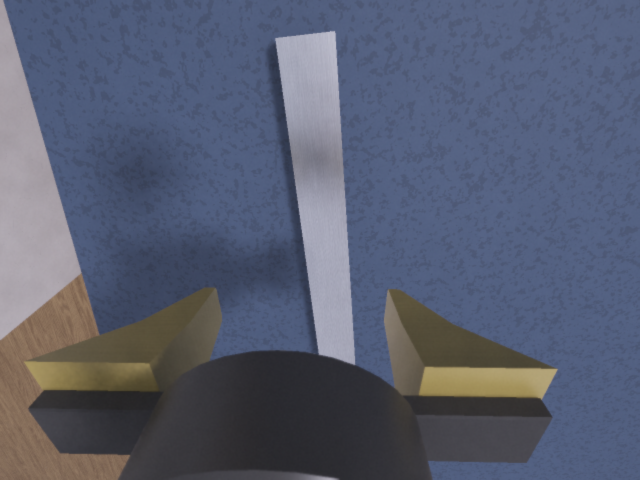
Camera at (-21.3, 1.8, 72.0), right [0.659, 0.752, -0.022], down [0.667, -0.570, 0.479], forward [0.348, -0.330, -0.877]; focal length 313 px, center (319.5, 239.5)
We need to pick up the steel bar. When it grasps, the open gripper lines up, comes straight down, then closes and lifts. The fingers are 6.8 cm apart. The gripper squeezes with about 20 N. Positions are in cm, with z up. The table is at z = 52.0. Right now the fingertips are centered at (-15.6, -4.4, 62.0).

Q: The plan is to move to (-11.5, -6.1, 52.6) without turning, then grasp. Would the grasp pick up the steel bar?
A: Yes.
